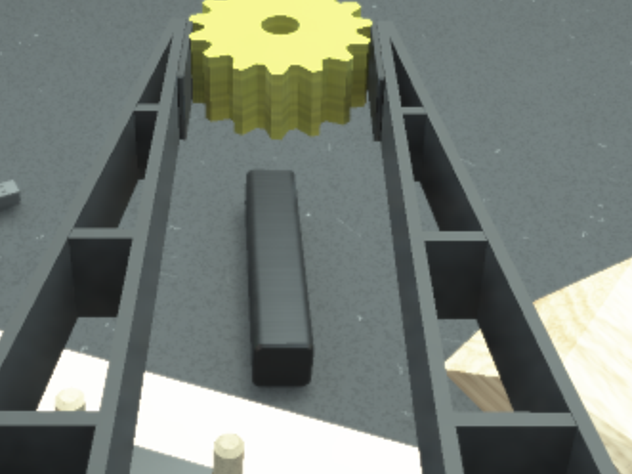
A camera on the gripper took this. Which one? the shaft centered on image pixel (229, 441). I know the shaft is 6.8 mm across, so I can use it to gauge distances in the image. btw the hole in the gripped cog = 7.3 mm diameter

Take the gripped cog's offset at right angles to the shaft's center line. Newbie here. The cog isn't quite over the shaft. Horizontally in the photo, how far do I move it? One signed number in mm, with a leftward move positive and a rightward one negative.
+5.7 mm
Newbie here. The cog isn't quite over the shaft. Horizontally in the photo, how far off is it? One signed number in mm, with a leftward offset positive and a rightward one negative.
-5.7 mm
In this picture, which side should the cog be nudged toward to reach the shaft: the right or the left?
It should be nudged toward the left.
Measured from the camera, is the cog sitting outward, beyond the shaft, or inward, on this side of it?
Outward
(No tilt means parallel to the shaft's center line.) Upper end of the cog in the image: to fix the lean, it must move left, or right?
right
